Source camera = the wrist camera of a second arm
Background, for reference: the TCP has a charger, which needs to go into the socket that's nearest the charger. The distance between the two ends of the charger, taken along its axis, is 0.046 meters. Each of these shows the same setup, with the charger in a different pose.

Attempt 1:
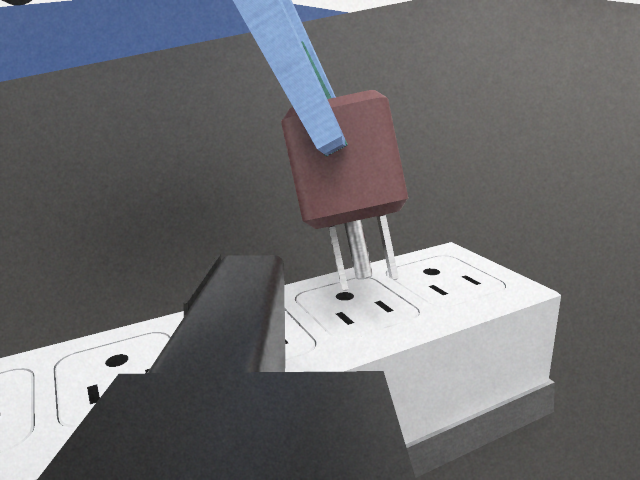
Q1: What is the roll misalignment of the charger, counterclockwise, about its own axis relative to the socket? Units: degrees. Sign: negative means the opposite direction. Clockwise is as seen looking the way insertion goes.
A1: -24

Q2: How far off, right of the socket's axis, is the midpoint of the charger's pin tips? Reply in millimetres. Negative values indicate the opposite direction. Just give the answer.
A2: 3.3

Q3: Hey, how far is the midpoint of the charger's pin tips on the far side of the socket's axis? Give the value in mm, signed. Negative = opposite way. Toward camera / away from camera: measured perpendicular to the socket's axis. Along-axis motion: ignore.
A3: -8.2

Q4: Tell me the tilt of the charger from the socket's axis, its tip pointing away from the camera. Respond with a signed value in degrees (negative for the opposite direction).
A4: -17

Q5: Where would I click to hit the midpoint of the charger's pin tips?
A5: (367, 280)

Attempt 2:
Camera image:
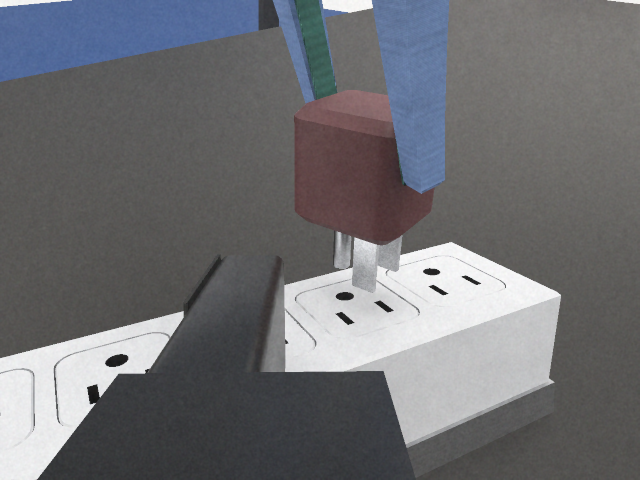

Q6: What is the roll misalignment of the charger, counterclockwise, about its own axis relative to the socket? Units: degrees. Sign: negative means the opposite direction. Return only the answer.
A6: 27

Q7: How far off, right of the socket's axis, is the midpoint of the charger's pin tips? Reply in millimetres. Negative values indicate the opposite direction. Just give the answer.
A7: 1.3

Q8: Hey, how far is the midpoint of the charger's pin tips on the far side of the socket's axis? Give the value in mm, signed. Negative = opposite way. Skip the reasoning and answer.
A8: -2.3

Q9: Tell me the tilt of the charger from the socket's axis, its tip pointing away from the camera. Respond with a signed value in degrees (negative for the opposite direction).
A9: 7

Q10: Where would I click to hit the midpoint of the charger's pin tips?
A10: (359, 272)

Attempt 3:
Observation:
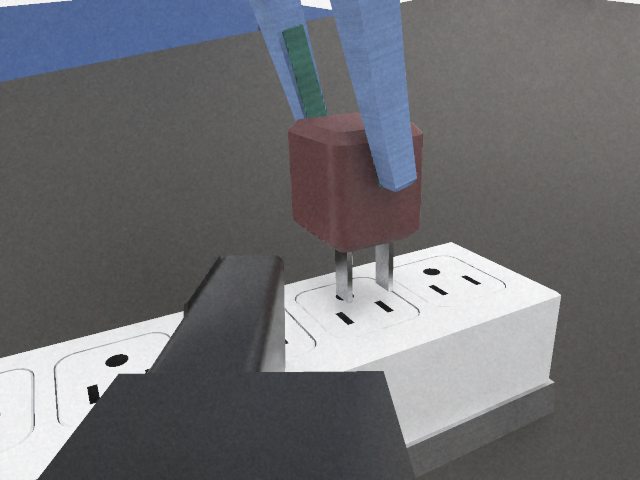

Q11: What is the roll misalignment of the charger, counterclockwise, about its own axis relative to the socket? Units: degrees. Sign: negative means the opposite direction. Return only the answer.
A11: 0

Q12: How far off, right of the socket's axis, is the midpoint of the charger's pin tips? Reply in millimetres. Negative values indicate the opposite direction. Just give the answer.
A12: 0.0

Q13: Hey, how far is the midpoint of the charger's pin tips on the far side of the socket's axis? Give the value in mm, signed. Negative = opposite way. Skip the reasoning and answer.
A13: 0.0

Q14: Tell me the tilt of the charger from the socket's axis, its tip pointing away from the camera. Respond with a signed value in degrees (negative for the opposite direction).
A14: 0

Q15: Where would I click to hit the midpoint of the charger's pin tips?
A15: (354, 286)

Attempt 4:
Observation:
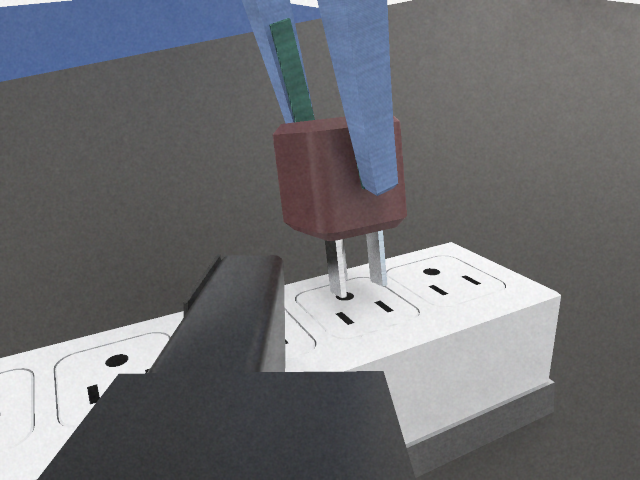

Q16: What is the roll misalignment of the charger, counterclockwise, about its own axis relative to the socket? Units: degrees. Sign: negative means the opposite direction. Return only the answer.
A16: 0

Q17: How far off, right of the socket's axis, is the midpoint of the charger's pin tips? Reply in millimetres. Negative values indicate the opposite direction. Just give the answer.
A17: -1.4

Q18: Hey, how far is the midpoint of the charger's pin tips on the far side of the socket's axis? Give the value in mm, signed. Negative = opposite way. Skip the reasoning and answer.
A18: -0.8

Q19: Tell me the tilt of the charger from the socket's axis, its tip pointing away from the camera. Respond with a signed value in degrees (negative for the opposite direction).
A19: -9

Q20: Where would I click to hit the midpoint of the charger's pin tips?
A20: (349, 285)

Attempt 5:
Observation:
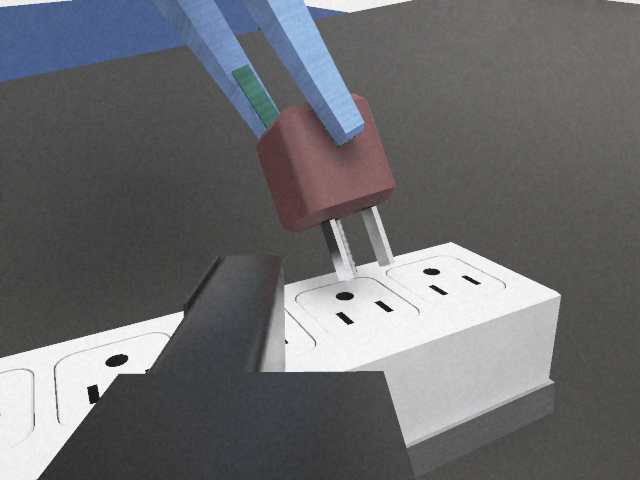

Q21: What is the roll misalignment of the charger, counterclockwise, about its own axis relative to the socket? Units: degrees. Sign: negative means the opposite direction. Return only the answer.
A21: 0

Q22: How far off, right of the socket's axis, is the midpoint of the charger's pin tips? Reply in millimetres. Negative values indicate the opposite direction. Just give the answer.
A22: 1.2

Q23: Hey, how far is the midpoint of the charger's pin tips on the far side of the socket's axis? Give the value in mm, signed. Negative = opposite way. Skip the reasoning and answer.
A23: -2.1

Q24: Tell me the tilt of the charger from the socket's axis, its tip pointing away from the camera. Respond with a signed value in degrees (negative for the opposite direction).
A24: -21

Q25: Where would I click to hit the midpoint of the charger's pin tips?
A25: (359, 274)

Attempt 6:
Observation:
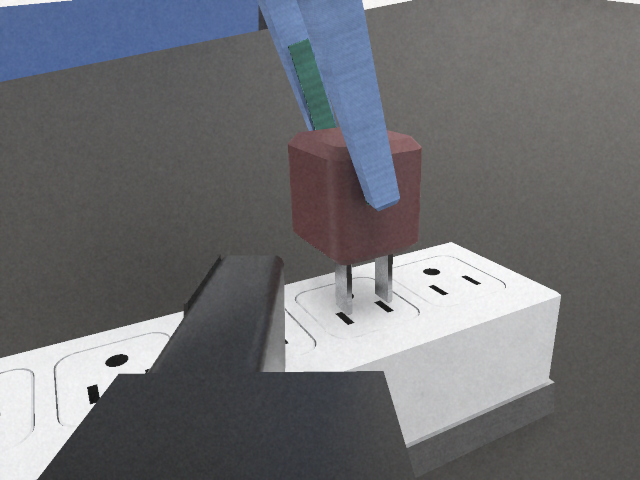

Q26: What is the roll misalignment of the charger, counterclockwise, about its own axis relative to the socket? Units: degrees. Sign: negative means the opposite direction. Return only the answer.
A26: 0

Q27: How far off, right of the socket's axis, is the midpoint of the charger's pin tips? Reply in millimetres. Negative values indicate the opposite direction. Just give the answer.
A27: -0.1

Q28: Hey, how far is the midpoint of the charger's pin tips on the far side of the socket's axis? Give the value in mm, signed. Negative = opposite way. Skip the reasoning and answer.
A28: -0.1

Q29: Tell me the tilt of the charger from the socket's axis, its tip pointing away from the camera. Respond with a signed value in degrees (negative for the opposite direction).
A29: 0

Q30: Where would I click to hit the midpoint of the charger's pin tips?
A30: (354, 296)
